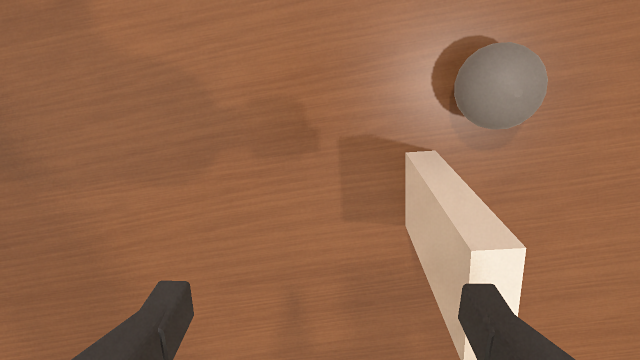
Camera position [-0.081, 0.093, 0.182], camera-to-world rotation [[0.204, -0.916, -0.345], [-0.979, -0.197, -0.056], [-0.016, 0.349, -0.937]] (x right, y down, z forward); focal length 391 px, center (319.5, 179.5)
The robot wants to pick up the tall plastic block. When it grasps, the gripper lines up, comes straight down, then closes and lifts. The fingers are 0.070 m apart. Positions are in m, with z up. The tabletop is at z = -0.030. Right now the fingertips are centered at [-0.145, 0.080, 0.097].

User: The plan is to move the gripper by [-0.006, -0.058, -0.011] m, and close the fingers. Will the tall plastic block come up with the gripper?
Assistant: No.

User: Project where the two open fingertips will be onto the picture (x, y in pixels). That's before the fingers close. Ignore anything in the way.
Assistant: [391, 325] and [624, 327]

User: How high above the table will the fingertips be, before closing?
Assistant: 0.116 m

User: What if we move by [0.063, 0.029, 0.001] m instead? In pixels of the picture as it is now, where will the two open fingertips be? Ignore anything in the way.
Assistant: [74, 24] and [422, 24]

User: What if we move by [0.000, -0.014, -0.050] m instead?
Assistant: [270, 223] and [453, 224]

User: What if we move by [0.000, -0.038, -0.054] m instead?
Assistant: [332, 230] and [509, 231]
